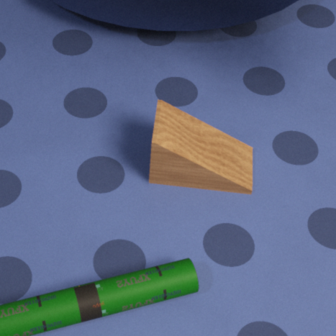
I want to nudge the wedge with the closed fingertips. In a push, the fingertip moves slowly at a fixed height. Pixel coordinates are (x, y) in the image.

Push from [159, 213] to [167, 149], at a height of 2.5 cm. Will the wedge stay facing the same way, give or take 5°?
No

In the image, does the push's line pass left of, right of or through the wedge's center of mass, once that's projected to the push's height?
Left of it
